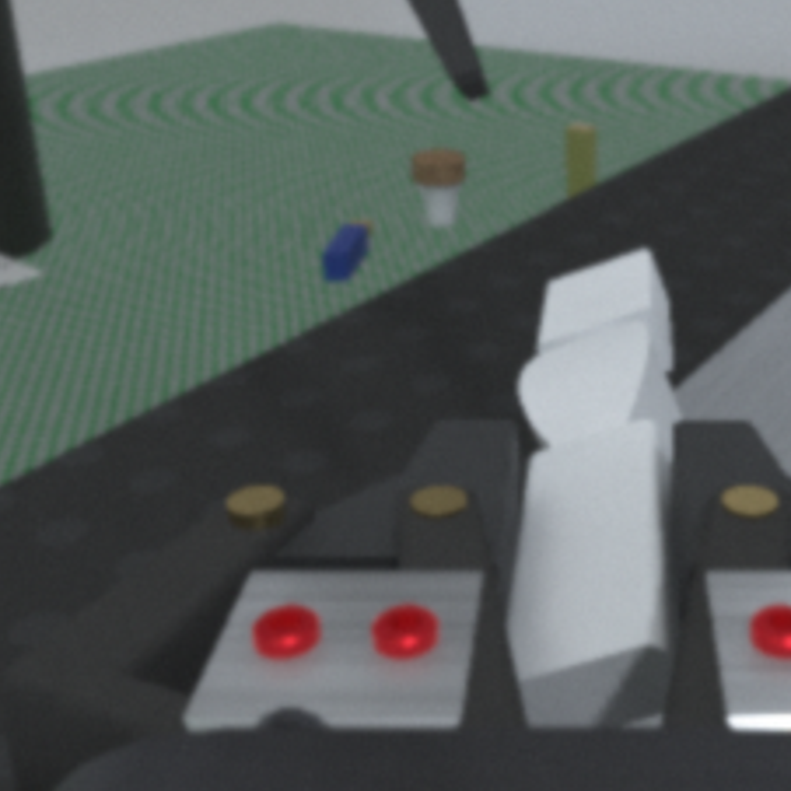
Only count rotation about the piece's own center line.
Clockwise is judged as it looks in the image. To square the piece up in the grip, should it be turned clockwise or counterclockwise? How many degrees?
clockwise, 21°
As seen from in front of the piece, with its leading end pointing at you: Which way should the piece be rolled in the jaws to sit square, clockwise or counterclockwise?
counterclockwise
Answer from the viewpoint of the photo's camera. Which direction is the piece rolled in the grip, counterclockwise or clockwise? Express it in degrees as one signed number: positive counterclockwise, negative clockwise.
21
